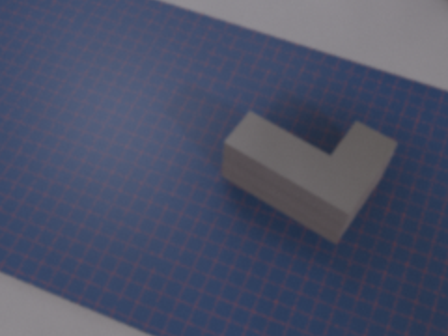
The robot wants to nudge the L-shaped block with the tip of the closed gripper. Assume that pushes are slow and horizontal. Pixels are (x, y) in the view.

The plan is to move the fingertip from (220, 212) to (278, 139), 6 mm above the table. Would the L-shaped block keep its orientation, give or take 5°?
No
